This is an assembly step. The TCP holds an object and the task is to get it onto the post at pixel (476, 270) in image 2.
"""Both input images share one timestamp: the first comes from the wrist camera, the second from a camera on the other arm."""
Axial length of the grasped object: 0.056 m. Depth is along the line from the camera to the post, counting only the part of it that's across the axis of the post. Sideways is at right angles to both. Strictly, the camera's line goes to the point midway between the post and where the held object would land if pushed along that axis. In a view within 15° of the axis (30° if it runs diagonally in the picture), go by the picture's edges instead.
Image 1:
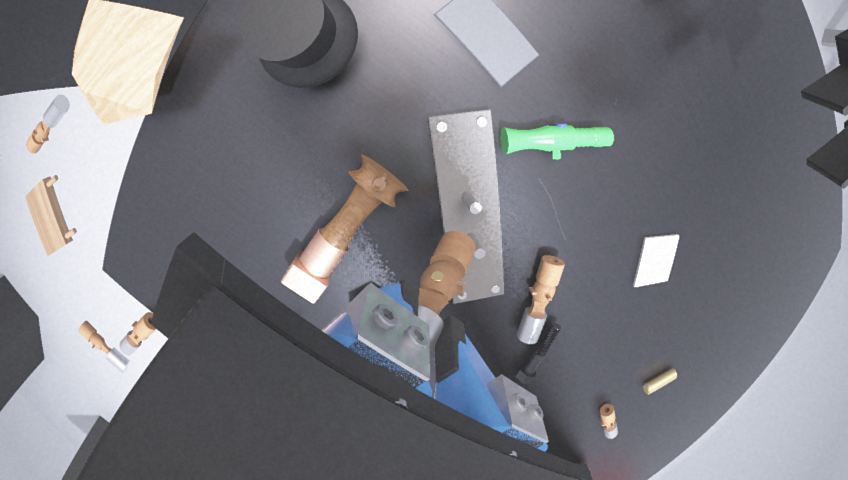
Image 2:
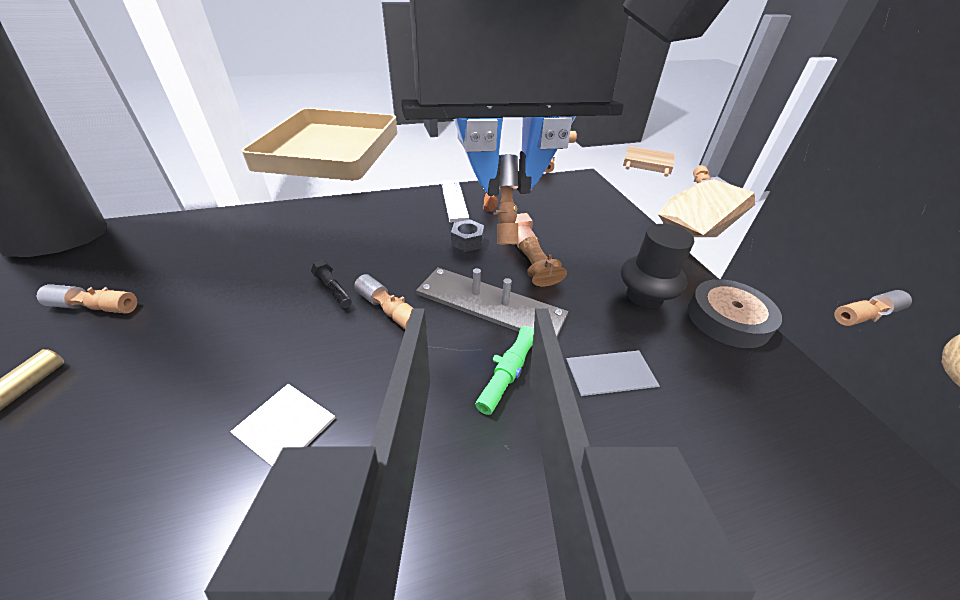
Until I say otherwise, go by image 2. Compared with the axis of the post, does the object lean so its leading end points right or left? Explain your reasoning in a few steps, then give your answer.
Leading end at (507, 244)
50 mm back along its center line: (506, 166)
If it were straight, that would be at (514, 171)
The difference has a component of 7.0 px left
At about 1.64 px/mm, that's 7.0 / 1.64 = 4.3 mm
Its rear end leans asin(4.3 / 50) = 5° that way, so its leading end points right
So: right
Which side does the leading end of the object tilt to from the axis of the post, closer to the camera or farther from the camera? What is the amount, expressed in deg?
closer, 36 deg
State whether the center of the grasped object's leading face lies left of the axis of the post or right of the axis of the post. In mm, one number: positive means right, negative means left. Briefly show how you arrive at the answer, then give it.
Leading end at (507, 244), post at (476, 270)
Gap along the axis ≈ 19.8 mm
Pushed straight on, it lands at (505, 268)
Its miss has a component of 28.5 px right
Scale that way ≈ 1.45 px/mm
Offset = 28.5 / 1.45 = 19.7 mm
So: 19.7
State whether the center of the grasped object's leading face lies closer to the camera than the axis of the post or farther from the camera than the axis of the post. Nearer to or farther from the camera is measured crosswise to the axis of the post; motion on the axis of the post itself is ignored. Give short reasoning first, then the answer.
Image 2: leading end at (507, 244), post at (476, 270)
Image 1: leading end at (458, 243), post at (479, 253)
Let g be the gap along the axis, d the offset away from image 2's camera, and s the offset to the right in image 2
s ≈ 19.6 mm
In image 2 it looks 18.1 mm out along the axis: 0.78 g + 0.62 d - 0.03 s = 18.1
In image 1 it looks -5.3 mm across the axis (right is positive): -1.0 d - 0.01 s = -5.3
Solving: g = 19.9 mm, d = 5.1 mm
So: farther
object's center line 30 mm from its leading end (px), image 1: (430, 303)
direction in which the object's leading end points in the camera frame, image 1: [0.39, -0.67, 0.63]
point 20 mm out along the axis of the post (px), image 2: (477, 246)
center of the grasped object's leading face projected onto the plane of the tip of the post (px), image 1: (450, 226)
